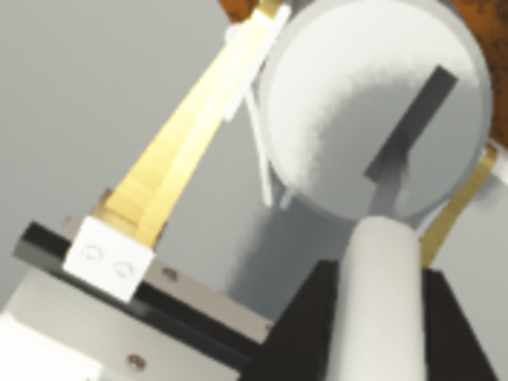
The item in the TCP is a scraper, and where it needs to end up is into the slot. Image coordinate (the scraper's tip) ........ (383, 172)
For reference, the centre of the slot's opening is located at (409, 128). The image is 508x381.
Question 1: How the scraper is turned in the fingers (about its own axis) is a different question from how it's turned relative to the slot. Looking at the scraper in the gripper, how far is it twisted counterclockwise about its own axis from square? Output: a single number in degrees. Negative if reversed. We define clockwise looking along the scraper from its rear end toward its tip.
-16

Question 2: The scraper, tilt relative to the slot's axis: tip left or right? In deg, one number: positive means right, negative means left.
+3

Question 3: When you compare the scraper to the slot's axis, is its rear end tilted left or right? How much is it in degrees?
3° left

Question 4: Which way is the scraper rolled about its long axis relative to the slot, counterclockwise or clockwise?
Counterclockwise

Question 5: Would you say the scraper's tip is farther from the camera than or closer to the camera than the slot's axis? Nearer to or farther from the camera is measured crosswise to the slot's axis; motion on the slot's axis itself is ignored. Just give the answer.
Farther

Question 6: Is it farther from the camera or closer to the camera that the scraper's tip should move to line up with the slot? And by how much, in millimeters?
7.5 mm closer

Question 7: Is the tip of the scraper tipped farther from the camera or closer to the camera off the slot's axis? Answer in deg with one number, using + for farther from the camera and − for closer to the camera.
+1

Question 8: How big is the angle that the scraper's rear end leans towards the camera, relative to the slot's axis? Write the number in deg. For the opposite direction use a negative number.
+1
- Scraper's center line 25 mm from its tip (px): (381, 217)
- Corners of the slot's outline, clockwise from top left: (438, 63), (459, 79), (383, 188), (362, 175)
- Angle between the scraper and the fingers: 19°
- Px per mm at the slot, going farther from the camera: 4.9
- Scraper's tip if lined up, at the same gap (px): (409, 131)
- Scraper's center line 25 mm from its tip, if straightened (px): (389, 219)
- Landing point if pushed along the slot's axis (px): (383, 169)
